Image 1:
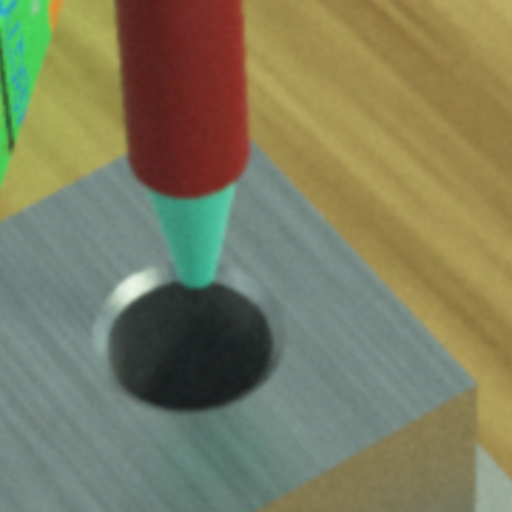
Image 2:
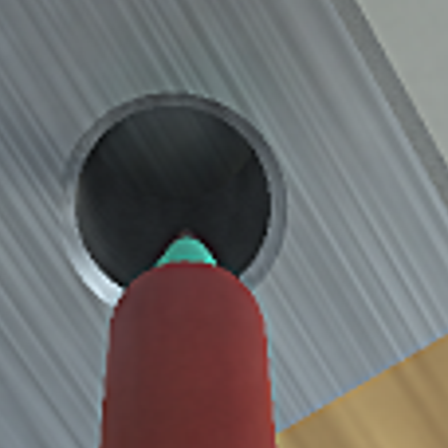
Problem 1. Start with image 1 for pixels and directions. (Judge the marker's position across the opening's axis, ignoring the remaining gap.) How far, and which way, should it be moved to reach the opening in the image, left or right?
1 mm left
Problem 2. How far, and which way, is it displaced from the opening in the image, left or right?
1 mm right
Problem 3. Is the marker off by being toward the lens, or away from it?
Toward the lens, 1 mm.
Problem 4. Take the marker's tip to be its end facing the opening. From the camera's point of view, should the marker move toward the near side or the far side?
Toward the far side.
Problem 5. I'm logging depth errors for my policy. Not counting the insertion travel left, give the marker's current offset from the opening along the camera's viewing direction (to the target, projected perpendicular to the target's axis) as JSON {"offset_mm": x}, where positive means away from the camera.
{"offset_mm": -1}
